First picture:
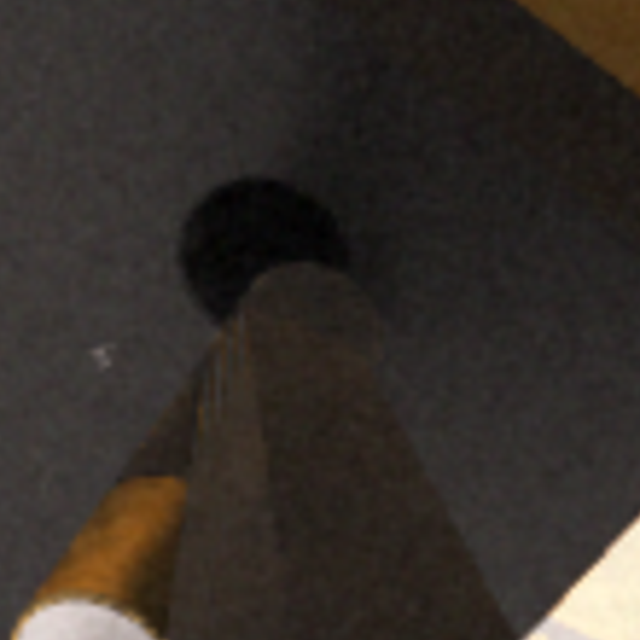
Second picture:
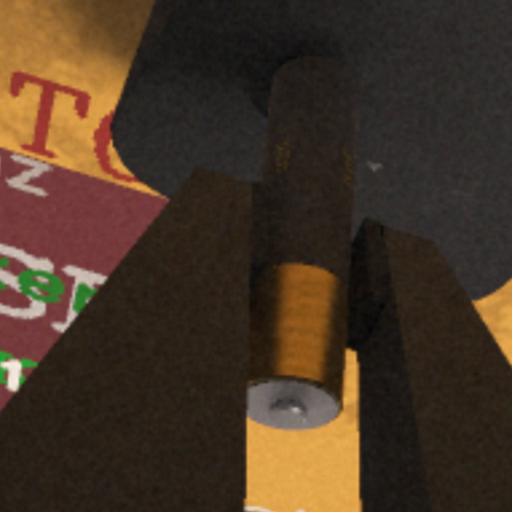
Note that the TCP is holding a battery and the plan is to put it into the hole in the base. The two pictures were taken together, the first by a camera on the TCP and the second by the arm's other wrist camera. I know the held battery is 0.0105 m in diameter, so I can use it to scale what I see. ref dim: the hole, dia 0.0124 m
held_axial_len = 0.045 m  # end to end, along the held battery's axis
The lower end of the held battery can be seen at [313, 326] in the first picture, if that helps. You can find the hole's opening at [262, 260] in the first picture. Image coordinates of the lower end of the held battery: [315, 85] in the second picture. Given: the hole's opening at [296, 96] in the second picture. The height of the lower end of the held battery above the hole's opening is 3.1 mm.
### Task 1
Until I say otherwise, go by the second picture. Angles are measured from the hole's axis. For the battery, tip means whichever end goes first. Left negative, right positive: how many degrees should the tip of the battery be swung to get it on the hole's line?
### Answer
4°

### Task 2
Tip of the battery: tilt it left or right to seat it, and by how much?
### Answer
Right by 4°
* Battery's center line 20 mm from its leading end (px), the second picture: [304, 215]
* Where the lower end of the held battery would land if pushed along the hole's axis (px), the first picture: [323, 309]

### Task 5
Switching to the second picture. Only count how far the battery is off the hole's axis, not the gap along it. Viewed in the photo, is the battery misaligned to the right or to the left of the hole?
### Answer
Right

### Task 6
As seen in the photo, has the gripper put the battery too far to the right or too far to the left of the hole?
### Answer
It has put it too far to the right.
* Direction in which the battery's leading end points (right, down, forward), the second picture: [0.04, -0.68, 0.73]
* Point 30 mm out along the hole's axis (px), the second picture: [257, 283]

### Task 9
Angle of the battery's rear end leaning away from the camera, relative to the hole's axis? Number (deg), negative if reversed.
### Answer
2

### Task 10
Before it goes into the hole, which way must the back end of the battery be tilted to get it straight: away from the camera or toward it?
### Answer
The back end must be tilted 2° toward the camera.

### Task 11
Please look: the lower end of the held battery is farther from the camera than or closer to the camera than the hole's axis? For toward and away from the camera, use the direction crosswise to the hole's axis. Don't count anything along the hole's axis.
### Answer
Closer

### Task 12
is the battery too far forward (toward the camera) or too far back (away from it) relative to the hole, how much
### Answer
too far forward, 5.2 mm
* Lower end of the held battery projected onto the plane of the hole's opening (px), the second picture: [318, 69]
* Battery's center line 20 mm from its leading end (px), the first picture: [225, 465]
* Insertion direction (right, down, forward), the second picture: [0.11, -0.65, 0.76]

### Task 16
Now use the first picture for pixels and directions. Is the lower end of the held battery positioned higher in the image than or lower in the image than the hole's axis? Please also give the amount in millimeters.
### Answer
3.4 mm lower

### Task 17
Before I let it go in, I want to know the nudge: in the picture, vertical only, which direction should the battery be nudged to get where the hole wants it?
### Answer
Up

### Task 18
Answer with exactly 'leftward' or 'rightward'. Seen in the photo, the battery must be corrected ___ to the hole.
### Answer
leftward
